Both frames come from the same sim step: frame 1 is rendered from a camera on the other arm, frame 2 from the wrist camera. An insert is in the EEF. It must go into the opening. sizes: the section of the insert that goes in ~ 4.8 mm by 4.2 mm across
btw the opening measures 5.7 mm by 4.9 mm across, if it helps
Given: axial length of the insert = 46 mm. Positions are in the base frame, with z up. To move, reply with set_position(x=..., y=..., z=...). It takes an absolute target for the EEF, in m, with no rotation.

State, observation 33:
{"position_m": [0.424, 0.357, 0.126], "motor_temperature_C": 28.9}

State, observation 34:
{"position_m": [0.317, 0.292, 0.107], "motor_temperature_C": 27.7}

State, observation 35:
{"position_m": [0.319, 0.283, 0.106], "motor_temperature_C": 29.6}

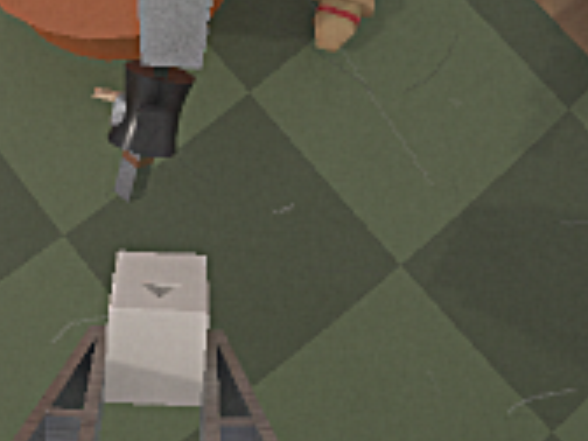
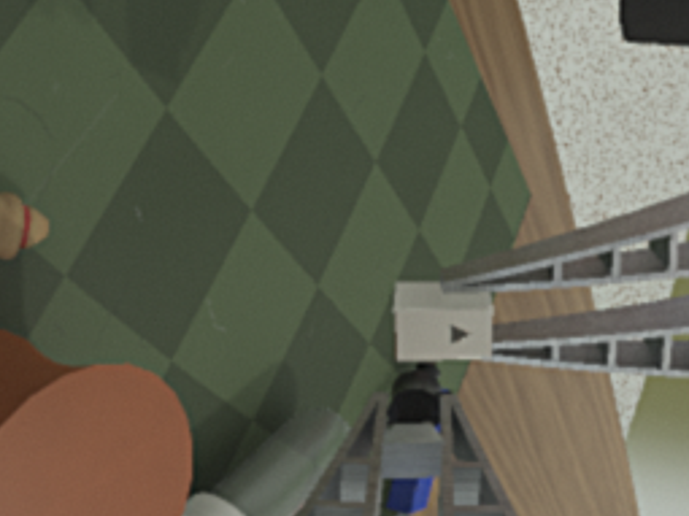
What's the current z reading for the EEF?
0.106 m
